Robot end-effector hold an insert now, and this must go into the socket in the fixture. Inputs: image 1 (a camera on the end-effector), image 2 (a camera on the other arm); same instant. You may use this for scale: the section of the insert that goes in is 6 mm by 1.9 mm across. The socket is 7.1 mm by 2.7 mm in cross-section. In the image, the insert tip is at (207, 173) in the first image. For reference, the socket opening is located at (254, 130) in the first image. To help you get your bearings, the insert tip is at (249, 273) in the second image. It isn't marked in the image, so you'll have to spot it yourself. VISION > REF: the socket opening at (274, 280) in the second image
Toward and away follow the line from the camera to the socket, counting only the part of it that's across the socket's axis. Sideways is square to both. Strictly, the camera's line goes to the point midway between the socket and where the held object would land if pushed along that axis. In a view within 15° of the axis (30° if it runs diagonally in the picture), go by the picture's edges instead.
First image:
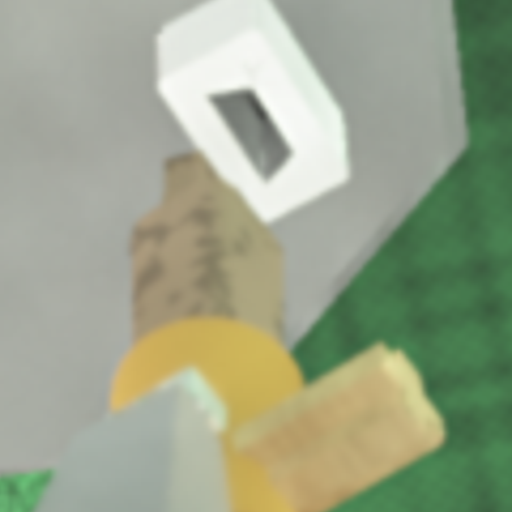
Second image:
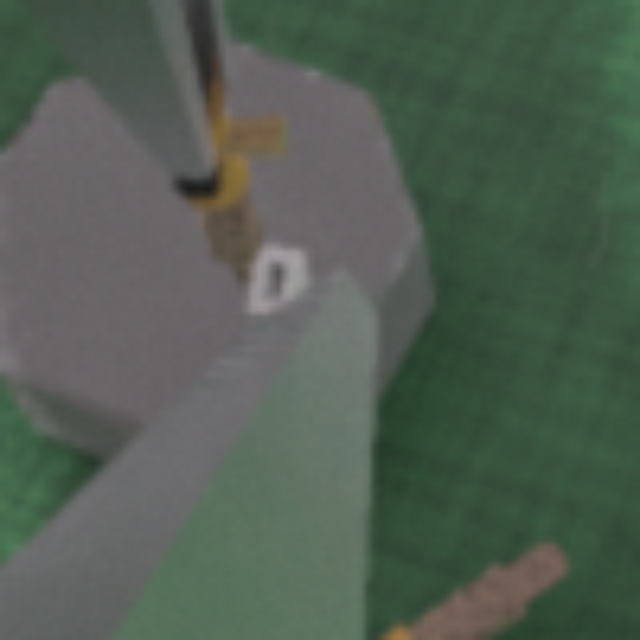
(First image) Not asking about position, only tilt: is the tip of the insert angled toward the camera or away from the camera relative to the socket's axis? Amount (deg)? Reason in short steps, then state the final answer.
If it were straight, the insert would be seen about 26° from end-on
It's seen about 26° from end-on
Its rear end leans 26 - 26 = 0°
Final answer: 0°
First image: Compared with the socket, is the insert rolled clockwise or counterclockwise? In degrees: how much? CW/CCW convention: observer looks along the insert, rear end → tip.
counterclockwise, 4°
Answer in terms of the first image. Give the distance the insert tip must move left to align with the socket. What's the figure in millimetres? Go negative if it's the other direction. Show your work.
Tip at (207, 173), socket at (254, 130)
Gap along the axis ≈ 2.1 mm
Pushed straight in, it lands at (207, 158)
Its miss has a component of 48.0 px left
Scale that way ≈ 16.66 px/mm
Offset = 48.0 / 16.66 = 2.9 mm
Final answer: -2.9
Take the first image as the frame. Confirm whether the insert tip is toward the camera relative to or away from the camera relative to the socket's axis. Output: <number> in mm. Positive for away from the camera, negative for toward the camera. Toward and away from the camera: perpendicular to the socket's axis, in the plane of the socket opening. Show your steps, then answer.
The first image: tip at (207, 173), socket at (254, 130)
The second image: tip at (249, 273), socket at (274, 280)
Let g be the gap along the axis, d the offset away from the first image's camera, and s the offset to the right in the first image
s ≈ -2.9 mm
In the first image it looks 2.4 mm out along the axis: 0.42 g + 0.91 d + 0.02 s = 2.4
In the second image it looks 2.1 mm out along the axis: 0.52 g - 0.51 d - 0.69 s = 2.1
Solving: g = 2.0 mm, d = 1.8 mm
Final answer: 1.8
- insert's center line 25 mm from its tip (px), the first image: (208, 391)
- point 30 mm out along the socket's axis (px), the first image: (266, 389)
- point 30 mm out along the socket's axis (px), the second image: (236, 171)
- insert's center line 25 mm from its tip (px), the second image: (215, 182)
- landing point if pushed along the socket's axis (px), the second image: (252, 280)
